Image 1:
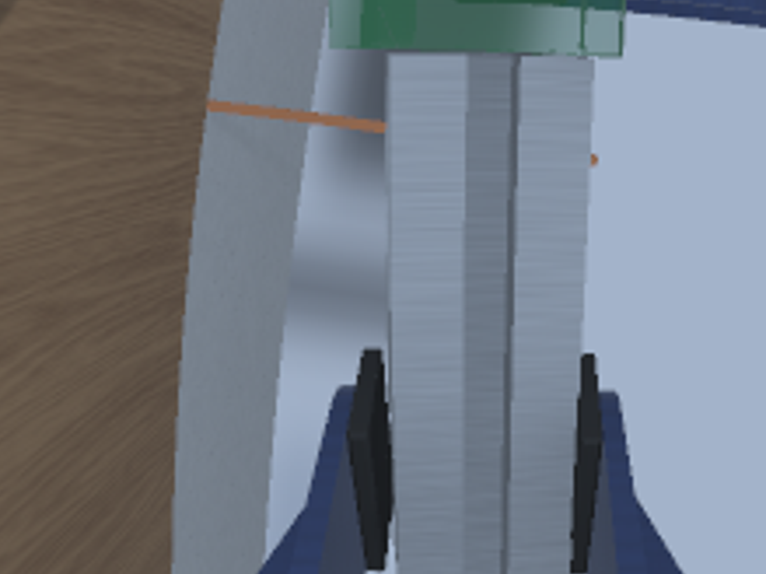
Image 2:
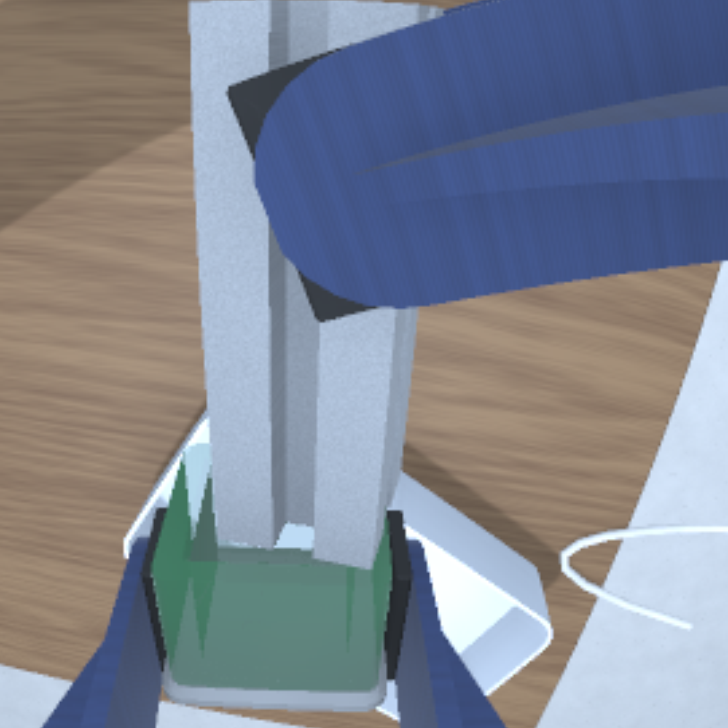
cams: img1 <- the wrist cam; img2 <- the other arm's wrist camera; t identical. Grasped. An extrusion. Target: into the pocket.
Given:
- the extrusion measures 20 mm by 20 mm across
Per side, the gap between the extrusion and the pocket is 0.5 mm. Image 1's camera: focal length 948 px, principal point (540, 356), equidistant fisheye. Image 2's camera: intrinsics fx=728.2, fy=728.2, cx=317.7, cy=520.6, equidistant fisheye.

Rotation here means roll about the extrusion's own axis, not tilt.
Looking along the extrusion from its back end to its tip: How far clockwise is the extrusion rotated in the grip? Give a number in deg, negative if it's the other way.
9
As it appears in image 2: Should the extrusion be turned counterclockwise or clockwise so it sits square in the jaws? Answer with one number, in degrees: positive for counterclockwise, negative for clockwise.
9
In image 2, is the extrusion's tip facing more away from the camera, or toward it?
away
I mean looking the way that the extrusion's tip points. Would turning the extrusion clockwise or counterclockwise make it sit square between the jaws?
counterclockwise
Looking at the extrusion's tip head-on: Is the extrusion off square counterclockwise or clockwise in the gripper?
counterclockwise
